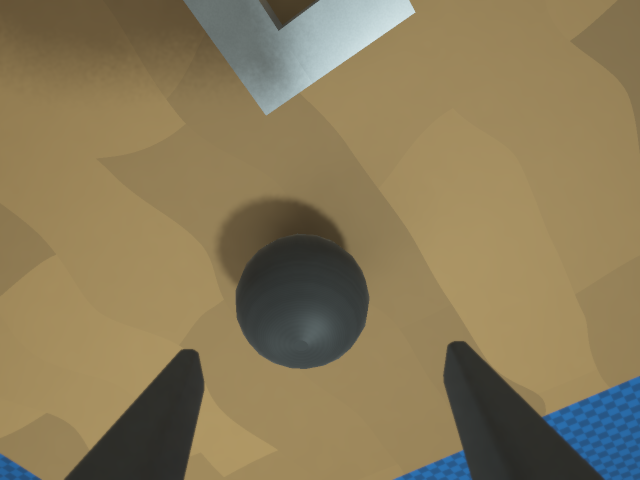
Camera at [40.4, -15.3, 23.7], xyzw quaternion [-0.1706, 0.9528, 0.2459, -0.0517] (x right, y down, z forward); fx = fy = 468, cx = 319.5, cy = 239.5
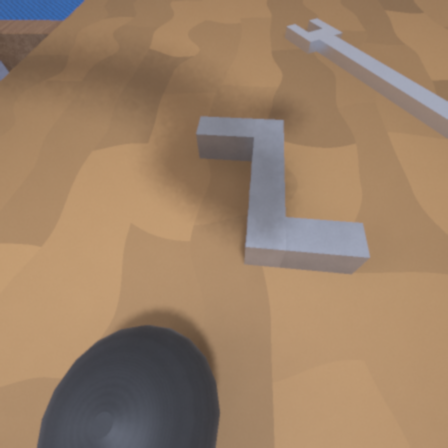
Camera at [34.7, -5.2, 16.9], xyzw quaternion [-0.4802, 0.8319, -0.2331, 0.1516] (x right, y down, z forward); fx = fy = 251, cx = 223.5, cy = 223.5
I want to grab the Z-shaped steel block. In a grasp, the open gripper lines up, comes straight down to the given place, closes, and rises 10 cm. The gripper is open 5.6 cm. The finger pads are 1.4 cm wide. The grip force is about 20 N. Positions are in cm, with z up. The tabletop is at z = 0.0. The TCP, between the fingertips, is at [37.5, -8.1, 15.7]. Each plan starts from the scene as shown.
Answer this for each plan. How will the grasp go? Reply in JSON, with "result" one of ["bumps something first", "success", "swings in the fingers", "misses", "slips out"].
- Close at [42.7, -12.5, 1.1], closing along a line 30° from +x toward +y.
{"result": "bumps something first"}
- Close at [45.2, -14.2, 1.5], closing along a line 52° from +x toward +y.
{"result": "success"}
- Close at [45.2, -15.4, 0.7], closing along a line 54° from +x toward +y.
{"result": "success"}
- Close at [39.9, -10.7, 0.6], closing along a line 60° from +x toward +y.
{"result": "bumps something first"}
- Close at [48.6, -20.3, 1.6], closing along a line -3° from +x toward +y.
{"result": "misses"}
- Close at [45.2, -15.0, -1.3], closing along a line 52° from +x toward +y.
{"result": "bumps something first"}
